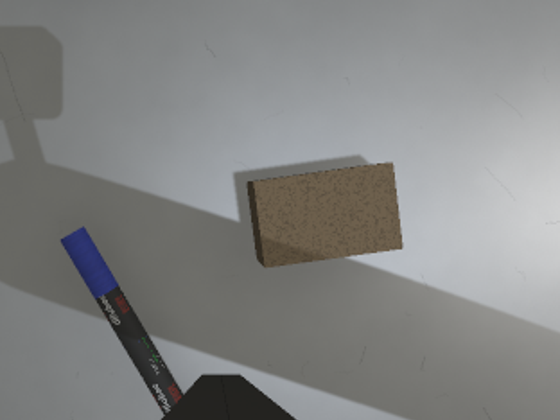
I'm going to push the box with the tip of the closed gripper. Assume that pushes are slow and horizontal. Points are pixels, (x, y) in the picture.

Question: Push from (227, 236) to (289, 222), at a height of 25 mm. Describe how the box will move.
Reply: It slides along with almost no turn.
